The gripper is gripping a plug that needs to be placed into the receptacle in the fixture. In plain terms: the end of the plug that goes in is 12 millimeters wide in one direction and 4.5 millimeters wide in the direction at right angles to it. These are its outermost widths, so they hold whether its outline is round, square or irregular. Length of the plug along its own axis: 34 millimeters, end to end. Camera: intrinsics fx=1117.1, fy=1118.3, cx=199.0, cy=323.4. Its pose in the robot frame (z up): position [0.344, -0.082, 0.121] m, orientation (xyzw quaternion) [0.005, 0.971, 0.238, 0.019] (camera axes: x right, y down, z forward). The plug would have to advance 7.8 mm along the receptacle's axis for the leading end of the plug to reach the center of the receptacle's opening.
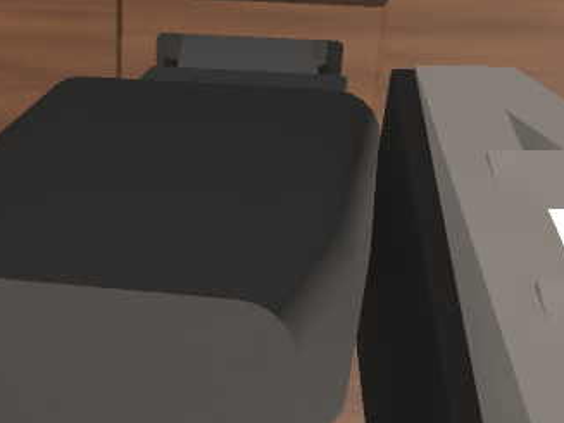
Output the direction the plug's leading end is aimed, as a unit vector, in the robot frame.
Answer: [-0.16, 0.01, -0.99]
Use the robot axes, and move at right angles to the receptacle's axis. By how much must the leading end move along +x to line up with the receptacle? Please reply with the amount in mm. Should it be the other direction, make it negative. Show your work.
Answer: Move right ≈ 0.1 mm, along [-1.00, 0.02, 0.00]
Move down in the image ≈ 0.0 mm, along [0.02, 1.00, 0.00]
x: 0.1 × -1.0 + 0.0 × 0.02 = -0.1 mm
Answer: -0.1
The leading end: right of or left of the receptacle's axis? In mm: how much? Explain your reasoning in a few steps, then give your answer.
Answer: Leading end at (246, 106), receptacle at (248, 73)
Gap along the axis ≈ 7.8 mm
Pushed straight in, it lands at (246, 72)
Its miss has a component of 1.9 px left
Scale that way ≈ 15.02 px/mm
Offset = 1.9 / 15.02 = 0.1 mm
Answer: Left, 0.1 mm
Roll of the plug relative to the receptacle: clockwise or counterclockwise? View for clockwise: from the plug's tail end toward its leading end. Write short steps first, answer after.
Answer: Across its leading end, its midline runs from (150, 100) to (346, 112)
Matched to the receptacle, that would run from (150, 97) to (345, 115)
So it's rolled about 2° counterclockwise
Answer: Counterclockwise
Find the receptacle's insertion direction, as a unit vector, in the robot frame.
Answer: [0.00, 0.00, -1.00]
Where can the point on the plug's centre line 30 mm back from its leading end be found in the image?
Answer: (116, 335)
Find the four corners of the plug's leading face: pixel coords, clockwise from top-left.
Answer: (149, 64), (348, 74), (344, 148), (150, 136)
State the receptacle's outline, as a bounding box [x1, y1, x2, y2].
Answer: [154, 32, 344, 112]
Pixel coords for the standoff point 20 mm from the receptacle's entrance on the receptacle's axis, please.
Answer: (249, 177)
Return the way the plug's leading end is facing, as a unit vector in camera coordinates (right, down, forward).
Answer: [0.20, -0.45, 0.87]
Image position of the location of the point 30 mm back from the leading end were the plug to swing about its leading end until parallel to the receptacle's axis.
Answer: (249, 344)
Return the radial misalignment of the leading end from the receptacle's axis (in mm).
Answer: 0.1 mm
